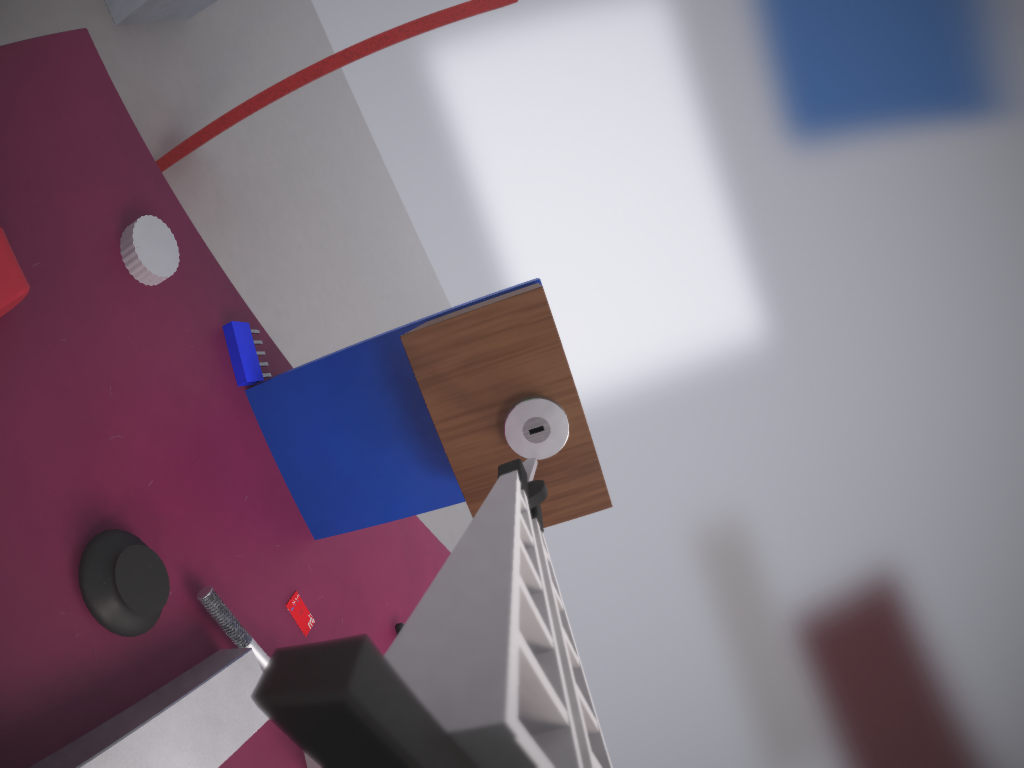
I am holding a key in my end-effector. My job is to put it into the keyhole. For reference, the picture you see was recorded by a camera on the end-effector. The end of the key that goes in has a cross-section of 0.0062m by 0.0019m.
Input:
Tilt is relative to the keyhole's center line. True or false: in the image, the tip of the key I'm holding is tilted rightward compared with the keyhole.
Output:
True
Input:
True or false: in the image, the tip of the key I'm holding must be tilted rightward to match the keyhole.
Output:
False
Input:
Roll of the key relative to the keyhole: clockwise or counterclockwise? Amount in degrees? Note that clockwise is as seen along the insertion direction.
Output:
2.3° counterclockwise
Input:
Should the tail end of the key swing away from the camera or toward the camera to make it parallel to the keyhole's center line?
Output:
away
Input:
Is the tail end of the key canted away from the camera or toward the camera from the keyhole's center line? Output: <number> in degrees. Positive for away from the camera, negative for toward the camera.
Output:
-7.8
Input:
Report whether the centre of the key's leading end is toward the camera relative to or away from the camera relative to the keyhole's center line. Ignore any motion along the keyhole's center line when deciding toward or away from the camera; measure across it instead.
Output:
away
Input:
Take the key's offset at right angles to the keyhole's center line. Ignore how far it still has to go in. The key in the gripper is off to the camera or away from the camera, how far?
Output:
Away from the camera, 1 mm.
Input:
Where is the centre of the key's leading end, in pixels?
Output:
[529, 460]
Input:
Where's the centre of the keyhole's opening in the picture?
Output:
[536, 430]
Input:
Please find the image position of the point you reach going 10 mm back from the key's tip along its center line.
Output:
[527, 468]
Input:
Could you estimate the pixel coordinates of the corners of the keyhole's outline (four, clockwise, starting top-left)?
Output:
[528, 430], [543, 425], [544, 430], [530, 434]
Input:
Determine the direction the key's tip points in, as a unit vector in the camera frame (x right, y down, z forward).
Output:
[0.13, -0.10, 0.99]
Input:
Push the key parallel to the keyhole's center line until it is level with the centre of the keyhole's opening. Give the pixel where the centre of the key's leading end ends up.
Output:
[529, 433]
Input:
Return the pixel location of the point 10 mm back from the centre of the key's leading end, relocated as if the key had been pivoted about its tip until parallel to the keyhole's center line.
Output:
[530, 471]
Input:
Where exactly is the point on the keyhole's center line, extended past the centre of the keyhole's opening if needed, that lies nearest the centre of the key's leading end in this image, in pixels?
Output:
[538, 457]
